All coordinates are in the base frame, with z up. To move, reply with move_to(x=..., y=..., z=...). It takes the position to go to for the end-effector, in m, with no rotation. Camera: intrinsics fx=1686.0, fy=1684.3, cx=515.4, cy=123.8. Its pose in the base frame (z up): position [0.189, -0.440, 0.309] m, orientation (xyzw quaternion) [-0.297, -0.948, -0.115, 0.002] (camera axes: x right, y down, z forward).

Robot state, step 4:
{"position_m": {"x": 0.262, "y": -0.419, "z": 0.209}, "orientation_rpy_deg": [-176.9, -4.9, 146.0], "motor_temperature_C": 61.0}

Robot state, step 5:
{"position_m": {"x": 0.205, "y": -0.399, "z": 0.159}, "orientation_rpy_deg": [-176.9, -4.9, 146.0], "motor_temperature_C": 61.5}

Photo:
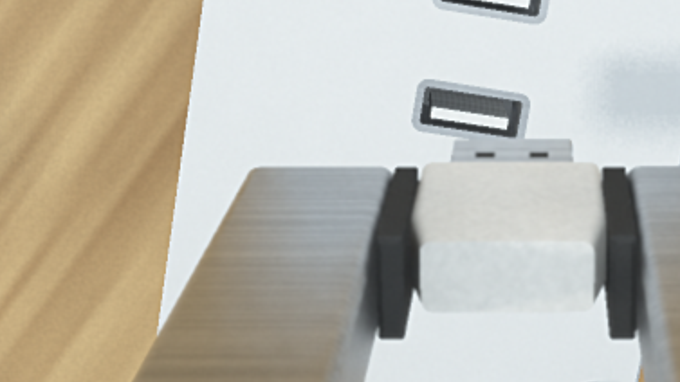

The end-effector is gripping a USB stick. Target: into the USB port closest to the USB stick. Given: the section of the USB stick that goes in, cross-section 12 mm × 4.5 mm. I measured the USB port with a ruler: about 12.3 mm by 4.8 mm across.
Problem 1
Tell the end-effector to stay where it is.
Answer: move_to(x=0.205, y=-0.399, z=0.159)
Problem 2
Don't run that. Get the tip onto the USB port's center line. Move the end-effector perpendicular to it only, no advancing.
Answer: move_to(x=0.209, y=-0.398, z=0.159)
